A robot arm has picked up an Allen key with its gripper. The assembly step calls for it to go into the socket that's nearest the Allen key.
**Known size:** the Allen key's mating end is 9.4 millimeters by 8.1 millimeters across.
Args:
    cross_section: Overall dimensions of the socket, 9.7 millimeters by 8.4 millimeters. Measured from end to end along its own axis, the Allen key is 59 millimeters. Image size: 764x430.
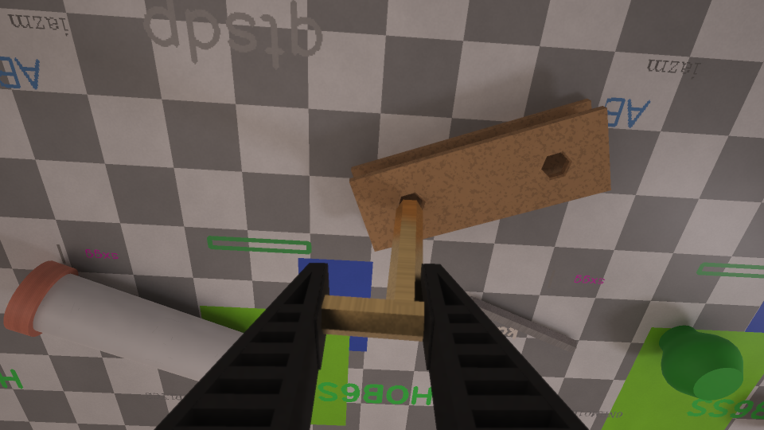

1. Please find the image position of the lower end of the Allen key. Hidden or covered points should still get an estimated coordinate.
(409, 209)
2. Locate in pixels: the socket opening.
(410, 205)
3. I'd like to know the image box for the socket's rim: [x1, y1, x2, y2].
[398, 194, 423, 216]
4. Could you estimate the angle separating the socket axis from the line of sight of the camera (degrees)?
27°
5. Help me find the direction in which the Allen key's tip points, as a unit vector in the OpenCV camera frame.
[0.09, -0.49, 0.87]
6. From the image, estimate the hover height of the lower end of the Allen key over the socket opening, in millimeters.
4 mm
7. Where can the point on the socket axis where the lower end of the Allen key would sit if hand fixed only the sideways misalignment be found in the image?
(411, 210)
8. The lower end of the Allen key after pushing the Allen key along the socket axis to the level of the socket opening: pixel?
(408, 204)
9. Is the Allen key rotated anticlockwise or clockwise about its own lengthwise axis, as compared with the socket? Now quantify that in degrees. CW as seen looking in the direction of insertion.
clockwise, 18°
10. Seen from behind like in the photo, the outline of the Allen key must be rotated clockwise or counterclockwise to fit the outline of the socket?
counterclockwise
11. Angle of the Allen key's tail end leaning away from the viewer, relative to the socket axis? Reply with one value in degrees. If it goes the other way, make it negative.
+1
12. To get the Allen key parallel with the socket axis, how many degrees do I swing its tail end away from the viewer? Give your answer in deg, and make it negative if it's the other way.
-1
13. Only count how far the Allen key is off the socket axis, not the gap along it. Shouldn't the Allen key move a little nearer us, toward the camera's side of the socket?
No
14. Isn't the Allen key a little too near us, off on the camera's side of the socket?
Yes
